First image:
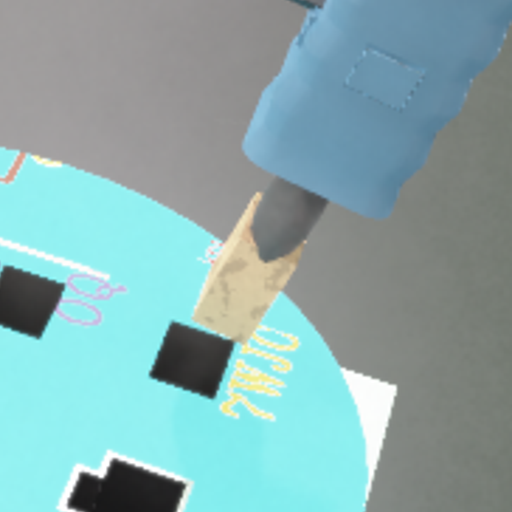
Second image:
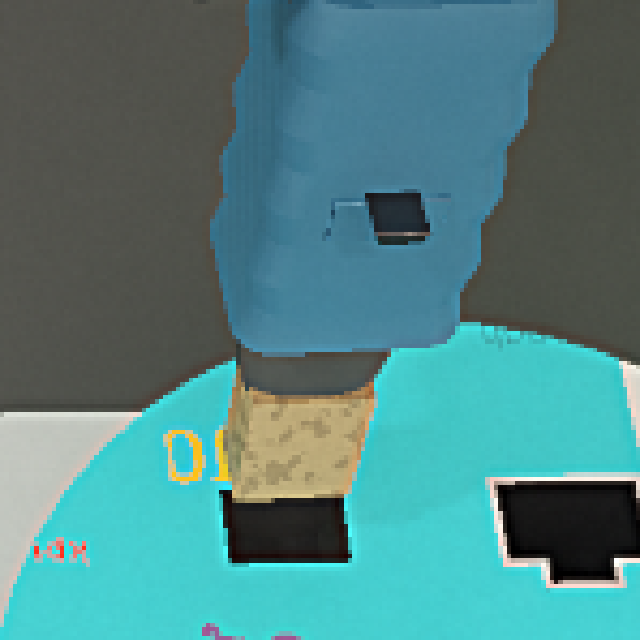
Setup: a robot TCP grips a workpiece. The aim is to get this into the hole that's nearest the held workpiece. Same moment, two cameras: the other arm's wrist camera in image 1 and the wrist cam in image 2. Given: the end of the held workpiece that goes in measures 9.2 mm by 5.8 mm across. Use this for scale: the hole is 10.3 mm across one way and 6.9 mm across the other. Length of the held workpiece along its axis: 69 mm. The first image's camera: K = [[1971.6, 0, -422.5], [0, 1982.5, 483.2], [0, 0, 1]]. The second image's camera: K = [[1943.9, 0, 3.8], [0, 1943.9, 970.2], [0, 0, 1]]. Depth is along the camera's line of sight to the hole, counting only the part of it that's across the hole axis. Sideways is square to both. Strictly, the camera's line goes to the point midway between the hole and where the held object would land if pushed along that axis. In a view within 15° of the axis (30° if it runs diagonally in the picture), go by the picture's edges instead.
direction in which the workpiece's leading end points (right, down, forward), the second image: [-0.04, 0.46, 0.89]
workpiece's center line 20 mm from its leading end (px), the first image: (325, 149)
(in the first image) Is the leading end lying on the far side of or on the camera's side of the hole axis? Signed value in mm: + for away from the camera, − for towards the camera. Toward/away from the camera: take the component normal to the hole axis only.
+1
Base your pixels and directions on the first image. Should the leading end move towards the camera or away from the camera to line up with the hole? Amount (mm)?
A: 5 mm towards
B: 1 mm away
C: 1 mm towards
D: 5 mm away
C
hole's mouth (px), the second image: (285, 525)
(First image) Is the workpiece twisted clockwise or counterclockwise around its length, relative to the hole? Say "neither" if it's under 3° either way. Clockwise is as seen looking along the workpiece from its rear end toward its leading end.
neither
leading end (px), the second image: (284, 471)
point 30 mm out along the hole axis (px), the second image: (393, 287)
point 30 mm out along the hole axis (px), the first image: (288, 109)
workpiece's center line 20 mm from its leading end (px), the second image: (332, 274)
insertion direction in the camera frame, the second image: [-0.10, 0.32, 0.94]
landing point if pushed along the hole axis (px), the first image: (207, 355)
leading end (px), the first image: (225, 309)
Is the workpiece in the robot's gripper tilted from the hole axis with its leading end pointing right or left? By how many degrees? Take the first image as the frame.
9.1° left
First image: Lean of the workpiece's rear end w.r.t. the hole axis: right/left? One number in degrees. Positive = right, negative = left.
+9.1
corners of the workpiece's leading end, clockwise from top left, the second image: (224, 447), (332, 441), (345, 495), (235, 501)
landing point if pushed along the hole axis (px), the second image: (266, 512)
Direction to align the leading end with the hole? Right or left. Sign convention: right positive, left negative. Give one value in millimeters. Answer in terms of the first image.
-1
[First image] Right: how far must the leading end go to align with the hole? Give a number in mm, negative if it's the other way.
-1
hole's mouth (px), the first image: (192, 359)
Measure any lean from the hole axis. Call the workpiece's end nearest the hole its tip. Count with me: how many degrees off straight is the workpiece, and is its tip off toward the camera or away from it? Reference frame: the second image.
6.8 degrees, toward the camera.
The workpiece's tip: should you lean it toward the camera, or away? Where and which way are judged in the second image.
away
